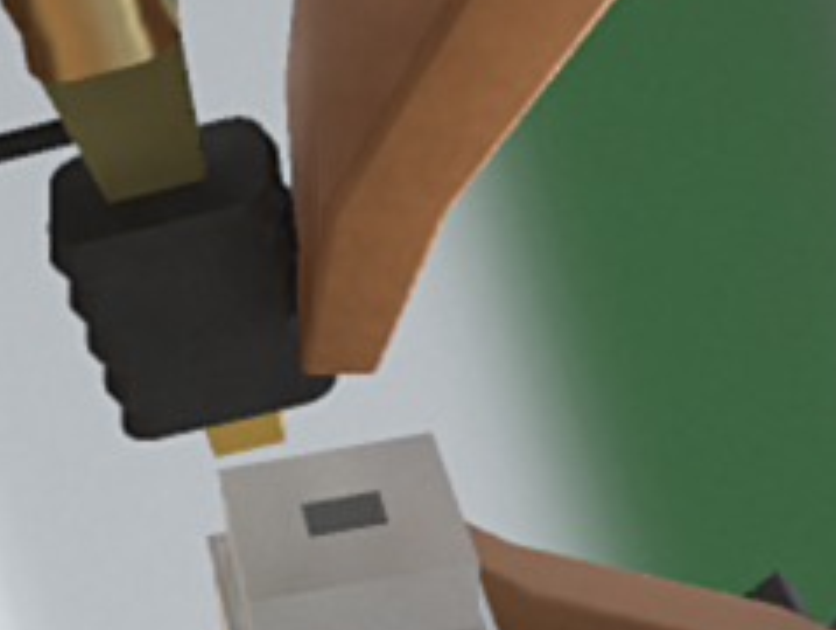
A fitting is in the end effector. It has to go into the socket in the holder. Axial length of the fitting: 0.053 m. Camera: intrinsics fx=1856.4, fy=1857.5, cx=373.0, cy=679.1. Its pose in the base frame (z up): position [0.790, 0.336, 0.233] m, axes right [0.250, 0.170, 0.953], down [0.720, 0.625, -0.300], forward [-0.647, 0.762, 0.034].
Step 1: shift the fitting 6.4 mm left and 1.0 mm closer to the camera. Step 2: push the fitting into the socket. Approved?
Not yet. That move goes the wrong way. Tilt the fitting's tail end 9.9 degrees right, pivoting on its leading end. Twist it 6.4 degrees counterclockwise, as seen from its tail end. Move the fitting 6.4 mm right and 1.0 mm closer to the camera. Then push it straight in.
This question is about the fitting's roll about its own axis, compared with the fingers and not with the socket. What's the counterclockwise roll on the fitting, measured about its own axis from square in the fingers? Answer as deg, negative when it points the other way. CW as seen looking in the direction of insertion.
0.3
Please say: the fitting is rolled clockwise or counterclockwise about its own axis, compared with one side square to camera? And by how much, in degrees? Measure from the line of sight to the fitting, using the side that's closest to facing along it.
Clockwise, 9.9 degrees
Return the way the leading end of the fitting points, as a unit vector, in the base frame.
[0.00, 1.00, 0.04]
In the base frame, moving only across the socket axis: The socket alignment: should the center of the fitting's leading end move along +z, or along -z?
+z
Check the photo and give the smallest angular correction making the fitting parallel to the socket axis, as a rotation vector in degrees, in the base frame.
[-10, 0, 0]
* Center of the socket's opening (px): (344, 513)
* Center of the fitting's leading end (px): (249, 436)
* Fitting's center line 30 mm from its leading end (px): (120, 80)
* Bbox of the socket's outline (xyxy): [300, 490, 389, 537]
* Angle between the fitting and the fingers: 26.7 degrees
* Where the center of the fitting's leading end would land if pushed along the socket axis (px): (258, 512)
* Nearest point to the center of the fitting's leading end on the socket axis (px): (338, 437)
